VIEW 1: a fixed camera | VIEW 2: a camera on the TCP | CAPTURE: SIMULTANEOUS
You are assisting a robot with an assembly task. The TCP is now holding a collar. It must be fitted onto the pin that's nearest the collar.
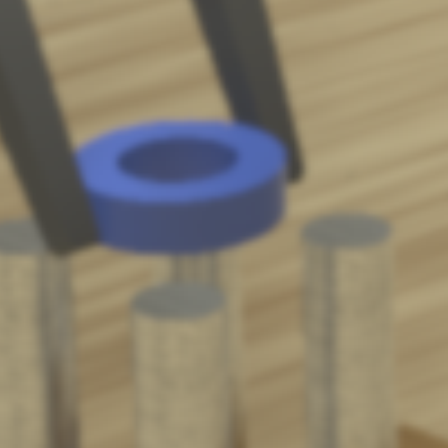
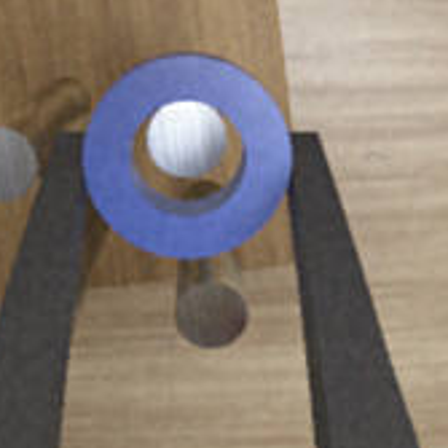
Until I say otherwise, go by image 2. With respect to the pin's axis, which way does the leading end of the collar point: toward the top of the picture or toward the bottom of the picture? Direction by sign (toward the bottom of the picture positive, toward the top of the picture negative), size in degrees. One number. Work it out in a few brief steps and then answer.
Leading end at (187, 147)
10 mm back along its center line: (187, 167)
If it were straight, that would be at (186, 166)
The difference has a component of 1.0 px toward the bottom of the picture
At about 8.74 px/mm, that's 1.0 / 8.74 = 0.1 mm
Its tail end leans asin(0.1 / 10) = 1° that way, so its leading end points toward the top of the picture
Answer: -1
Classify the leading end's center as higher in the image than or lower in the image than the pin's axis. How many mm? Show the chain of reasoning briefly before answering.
Leading end at (187, 147), pin at (187, 139)
Gap along the axis ≈ 11.4 mm
Pushed straight on, it lands at (187, 130)
Its miss has a component of 8.2 px toward the top of the picture
Scale that way ≈ 7.07 px/mm
Offset = 8.2 / 7.07 = 1.2 mm
Answer: Higher, 1.2 mm
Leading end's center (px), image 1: (180, 214)
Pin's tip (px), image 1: (178, 301)
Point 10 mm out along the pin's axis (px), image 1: (175, 221)
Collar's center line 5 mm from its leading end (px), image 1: (178, 174)
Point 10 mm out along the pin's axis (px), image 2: (186, 154)
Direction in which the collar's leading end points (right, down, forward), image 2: [0.01, -0.26, 0.97]
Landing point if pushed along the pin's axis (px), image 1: (183, 304)
